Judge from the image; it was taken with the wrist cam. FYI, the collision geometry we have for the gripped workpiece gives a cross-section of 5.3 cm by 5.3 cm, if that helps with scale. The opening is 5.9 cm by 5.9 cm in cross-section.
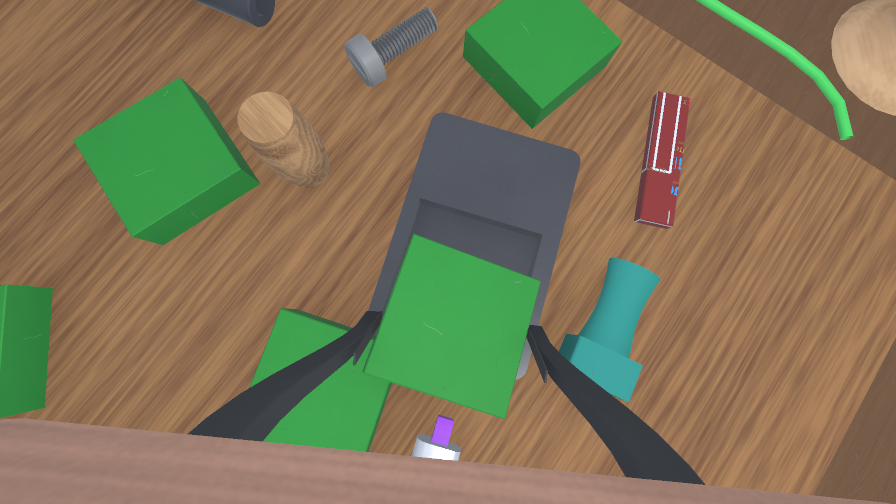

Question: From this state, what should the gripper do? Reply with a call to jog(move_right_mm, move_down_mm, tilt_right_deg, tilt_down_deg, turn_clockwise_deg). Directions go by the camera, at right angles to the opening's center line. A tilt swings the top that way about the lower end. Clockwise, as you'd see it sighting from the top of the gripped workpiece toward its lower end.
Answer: jog(7.2, -21.4, -10, 4, -2)

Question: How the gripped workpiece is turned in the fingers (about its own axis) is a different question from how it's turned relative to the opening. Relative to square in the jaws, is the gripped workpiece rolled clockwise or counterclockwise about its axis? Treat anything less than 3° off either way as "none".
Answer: Clockwise

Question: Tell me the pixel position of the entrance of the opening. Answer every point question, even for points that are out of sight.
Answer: [462, 277]

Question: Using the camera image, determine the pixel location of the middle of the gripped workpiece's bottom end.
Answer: [446, 326]

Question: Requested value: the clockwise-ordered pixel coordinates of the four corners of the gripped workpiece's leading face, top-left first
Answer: [407, 246], [521, 288], [488, 411], [362, 370]

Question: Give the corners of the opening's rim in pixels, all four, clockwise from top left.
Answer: [419, 197], [542, 234], [508, 362], [378, 322]

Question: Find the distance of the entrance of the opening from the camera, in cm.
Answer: 18.2 cm

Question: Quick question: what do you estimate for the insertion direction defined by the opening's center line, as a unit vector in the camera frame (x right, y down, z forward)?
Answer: [-0.03, 0.16, 0.99]

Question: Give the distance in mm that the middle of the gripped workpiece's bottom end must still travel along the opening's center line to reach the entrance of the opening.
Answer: Unclear from nearly end-on: about 3 to 22 mm. A side view would settle it.

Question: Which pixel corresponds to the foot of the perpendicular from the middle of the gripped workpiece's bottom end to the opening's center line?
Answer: [464, 275]

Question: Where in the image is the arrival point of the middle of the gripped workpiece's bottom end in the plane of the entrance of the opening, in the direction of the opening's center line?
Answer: [446, 326]

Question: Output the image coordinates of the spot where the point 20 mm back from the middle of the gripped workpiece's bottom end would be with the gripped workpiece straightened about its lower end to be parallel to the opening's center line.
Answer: [448, 327]

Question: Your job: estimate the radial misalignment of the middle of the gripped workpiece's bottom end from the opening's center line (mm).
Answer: 23 mm

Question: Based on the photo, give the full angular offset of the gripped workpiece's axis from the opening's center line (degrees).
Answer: 11°
